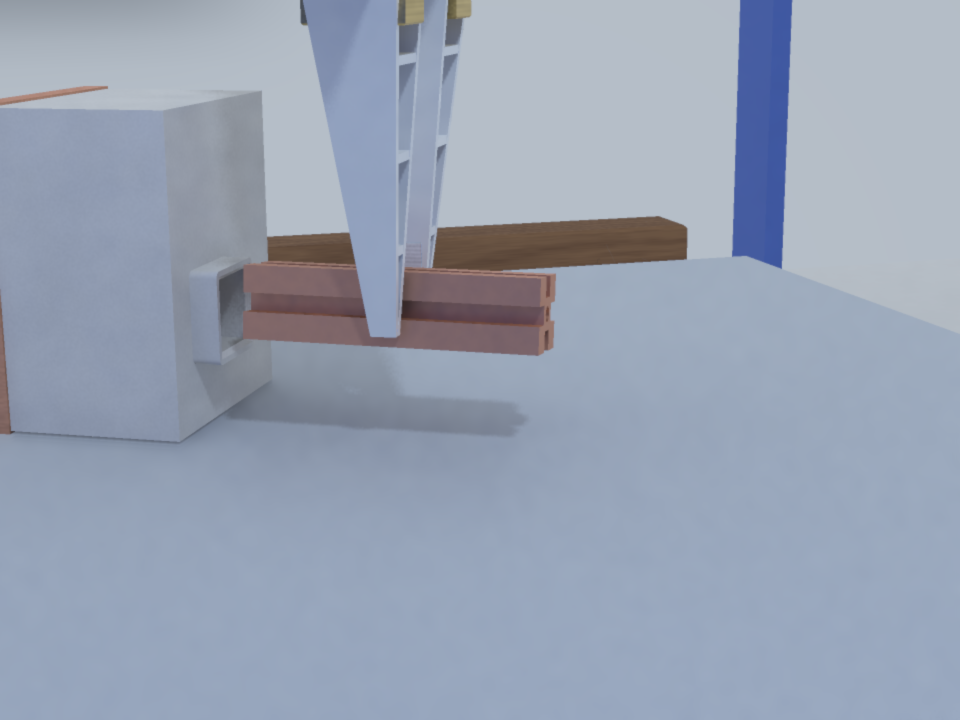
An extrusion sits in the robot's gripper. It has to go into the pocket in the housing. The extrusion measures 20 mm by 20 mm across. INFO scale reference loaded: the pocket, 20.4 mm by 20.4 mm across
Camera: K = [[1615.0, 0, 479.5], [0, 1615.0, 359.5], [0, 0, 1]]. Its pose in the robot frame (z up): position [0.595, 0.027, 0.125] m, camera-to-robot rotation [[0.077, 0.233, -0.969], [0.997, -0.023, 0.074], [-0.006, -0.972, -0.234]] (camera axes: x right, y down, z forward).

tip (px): (256,299)
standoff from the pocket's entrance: 9.4 mm
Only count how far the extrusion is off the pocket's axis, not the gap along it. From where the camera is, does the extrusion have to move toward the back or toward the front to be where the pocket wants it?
back
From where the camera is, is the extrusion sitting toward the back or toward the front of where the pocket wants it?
front
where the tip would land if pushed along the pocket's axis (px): (224,297)
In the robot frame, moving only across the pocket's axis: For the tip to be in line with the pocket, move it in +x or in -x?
-x
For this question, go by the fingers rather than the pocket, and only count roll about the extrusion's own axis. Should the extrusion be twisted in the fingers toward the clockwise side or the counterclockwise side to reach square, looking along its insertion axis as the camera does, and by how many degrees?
the counterclockwise side, 7 degrees
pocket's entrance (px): (236,310)
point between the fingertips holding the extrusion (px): (399,324)
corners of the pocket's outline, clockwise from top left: (220,281), (248,268), (250,337), (223,353)
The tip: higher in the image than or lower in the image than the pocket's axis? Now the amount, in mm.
higher, 3.4 mm
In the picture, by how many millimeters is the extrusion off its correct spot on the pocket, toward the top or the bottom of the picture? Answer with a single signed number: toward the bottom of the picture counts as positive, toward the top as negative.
-3.4 mm
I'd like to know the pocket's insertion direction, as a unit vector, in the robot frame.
[-0.31, -0.95, 0.00]
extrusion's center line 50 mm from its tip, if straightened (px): (432,306)
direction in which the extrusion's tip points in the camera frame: [-0.97, -0.06, 0.23]
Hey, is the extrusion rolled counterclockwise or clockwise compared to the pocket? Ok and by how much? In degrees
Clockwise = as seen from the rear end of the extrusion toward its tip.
clockwise, 7°
